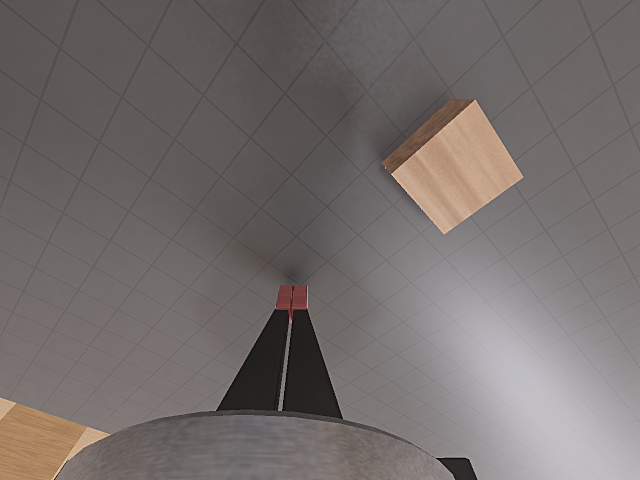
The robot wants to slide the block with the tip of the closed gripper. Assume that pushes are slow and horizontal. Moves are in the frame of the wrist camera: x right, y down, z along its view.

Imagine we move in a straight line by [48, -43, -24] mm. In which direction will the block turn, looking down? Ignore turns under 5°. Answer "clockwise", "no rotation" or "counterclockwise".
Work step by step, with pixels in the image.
The push goes from [293, 292] to [418, 188].
In the image, it goes mostly right.
The center of mass is at [447, 169].
The push's line passes through the center of mass.
Pushing right, through the center of mass, slides it with almost no turn.
Answer: no rotation
